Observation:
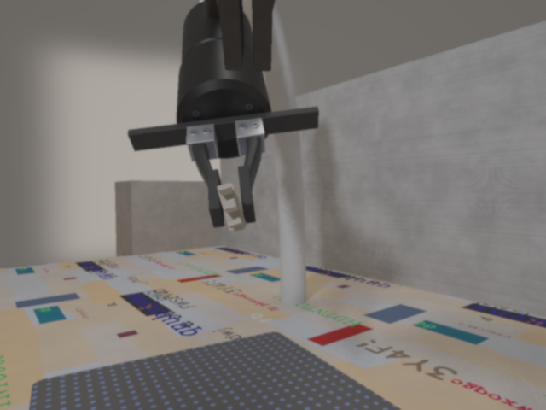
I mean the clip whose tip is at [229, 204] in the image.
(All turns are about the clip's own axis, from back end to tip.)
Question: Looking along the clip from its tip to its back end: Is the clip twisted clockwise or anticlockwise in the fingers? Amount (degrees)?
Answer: 9 deg anticlockwise
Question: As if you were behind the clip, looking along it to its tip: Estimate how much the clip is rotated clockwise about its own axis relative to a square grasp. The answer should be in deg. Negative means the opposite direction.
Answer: 9
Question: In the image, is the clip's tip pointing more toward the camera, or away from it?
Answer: Toward
